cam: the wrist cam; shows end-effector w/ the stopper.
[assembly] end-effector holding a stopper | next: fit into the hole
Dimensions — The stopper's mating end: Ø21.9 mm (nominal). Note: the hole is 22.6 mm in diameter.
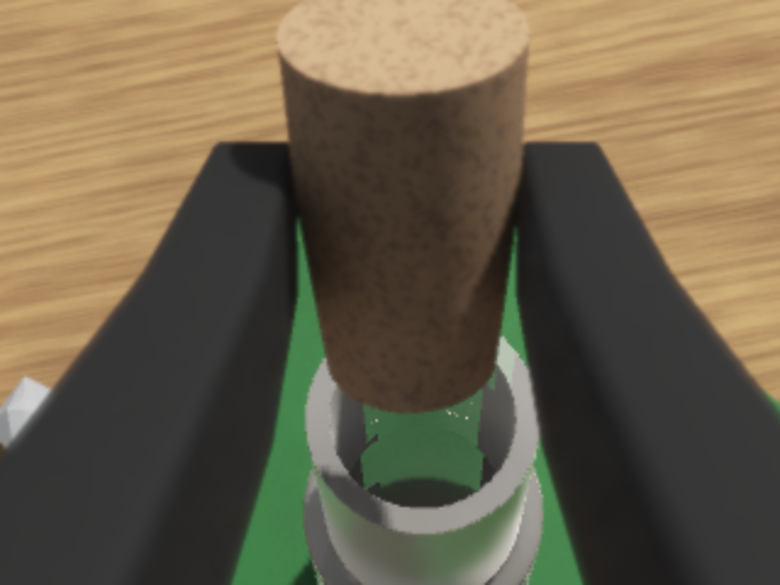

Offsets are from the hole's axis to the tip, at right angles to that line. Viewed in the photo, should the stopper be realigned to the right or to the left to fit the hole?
Right

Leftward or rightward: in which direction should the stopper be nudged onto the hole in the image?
Rightward

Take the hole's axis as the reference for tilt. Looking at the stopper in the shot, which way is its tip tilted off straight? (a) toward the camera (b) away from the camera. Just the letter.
a

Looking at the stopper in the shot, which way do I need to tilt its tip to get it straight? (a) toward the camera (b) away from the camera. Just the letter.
b

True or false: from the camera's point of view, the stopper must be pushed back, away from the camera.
True

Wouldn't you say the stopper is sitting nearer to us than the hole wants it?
Yes

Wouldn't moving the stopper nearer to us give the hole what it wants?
No
